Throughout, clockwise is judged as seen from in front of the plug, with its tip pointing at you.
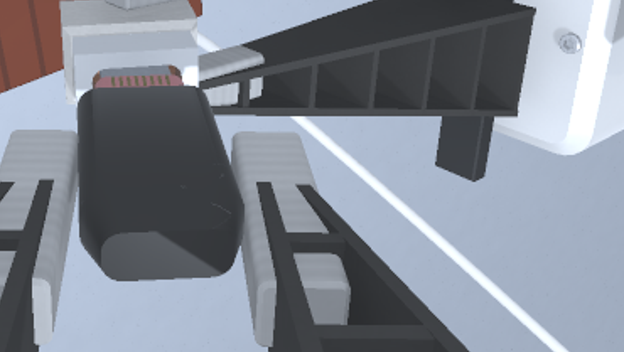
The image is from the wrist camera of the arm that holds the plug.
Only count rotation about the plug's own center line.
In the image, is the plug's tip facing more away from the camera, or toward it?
away
